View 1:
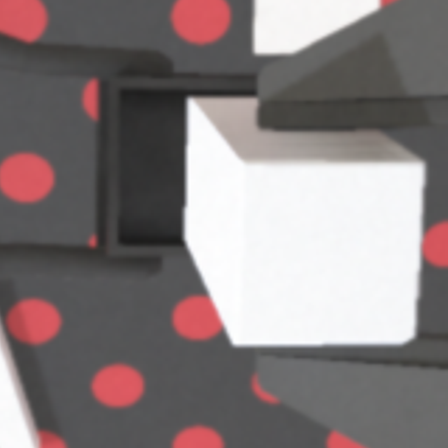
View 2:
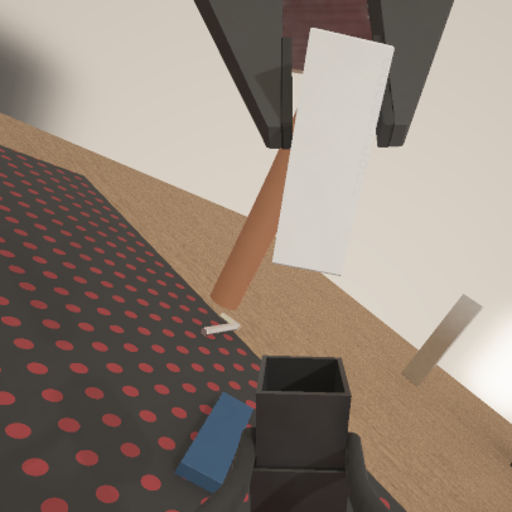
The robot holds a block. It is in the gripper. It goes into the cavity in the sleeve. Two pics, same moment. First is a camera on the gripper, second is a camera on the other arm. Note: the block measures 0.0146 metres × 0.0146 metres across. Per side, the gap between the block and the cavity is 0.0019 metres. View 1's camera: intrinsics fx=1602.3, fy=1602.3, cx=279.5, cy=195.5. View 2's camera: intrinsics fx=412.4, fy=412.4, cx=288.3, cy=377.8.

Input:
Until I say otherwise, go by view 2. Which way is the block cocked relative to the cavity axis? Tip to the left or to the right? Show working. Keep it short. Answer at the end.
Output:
Tip at (305, 264)
30 mm back along its center line: (336, 108)
If it were straight, that would be at (312, 104)
The difference has a component of 23.8 px to the right
At about 5.2 px/mm, that's 23.8 / 5.2 = 4.6 mm
Its tail end leans asin(4.6 / 30) = 9° that way, so its tip points to the left
So: Left
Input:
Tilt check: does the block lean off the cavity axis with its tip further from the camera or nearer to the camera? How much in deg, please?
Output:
3 degrees nearer
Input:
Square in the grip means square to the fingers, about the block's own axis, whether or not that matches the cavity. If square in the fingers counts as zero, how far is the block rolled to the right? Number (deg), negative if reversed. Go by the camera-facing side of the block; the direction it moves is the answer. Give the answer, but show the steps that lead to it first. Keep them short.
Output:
Across its tip, its midline runs from (273, 258) to (337, 270)
Square in the fingers, that would run from (273, 258) to (337, 270)
So it's rolled about 0°
So: 0
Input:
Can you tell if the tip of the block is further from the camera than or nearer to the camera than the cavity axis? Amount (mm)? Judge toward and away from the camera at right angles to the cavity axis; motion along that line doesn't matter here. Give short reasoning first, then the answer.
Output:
Tip at (305, 264), cavity at (302, 373)
Gap along the axis ≈ 24.8 mm
Pushed straight in, it lands at (301, 365)
Its miss has a component of 8.2 px further from the camera
Scale that way ≈ 1.74 px/mm
Offset = 8.2 / 1.74 = 4.7 mm
So: 4.7 mm further
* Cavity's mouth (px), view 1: (197, 167)
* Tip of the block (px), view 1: (258, 169)
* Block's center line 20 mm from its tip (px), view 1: (290, 206)
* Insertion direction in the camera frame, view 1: [-0.11, -0.03, 0.99]
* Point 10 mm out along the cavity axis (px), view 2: (304, 334)
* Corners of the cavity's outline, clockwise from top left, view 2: (266, 357), (337, 359), (345, 393), (261, 390)
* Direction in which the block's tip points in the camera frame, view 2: [-0.18, 0.90, 0.40]
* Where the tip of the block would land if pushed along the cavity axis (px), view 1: (237, 165)
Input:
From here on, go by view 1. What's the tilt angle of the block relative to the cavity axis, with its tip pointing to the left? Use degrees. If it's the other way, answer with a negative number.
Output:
2
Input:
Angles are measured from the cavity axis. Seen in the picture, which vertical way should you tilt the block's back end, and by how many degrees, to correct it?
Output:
Up, 9°
